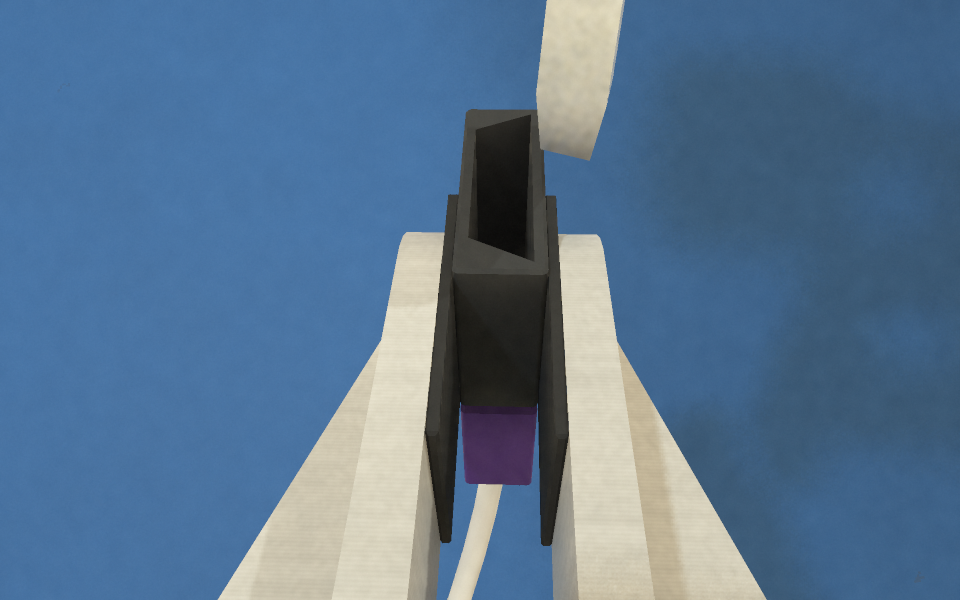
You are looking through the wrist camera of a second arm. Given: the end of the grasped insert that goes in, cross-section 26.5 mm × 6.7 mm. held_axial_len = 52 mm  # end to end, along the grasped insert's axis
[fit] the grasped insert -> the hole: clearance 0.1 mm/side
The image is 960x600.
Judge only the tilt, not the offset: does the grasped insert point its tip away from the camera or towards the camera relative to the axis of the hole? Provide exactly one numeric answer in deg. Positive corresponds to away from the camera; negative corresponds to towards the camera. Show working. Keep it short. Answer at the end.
If it were straight, the grasped insert would be seen about 56° from end-on
It's seen about 80° from end-on
Its tail end leans 80 - 56 = 24° away from the camera, so its tip points towards the camera
Final answer: -24
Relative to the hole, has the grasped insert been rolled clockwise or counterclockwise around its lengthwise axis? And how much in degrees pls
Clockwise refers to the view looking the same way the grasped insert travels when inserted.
clockwise, 10°
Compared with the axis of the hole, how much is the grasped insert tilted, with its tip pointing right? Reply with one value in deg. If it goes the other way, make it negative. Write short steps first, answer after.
Tip at [571, 139]
10 mm back along its center line: [584, 42]
If it were straight, that would be at [579, 53]
The difference has a component of 6.4 px right
At about 9.97 px/mm, that's 6.4 / 9.97 = 0.6 mm
Its tail end leans asin(0.6 / 10) = 3° that way, so its tip points left
Final answer: -3
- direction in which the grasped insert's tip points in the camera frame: [-0.09, 0.91, 0.40]
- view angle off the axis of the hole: 52°
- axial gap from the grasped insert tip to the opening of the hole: 5.5 mm
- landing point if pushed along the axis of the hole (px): [567, 179]
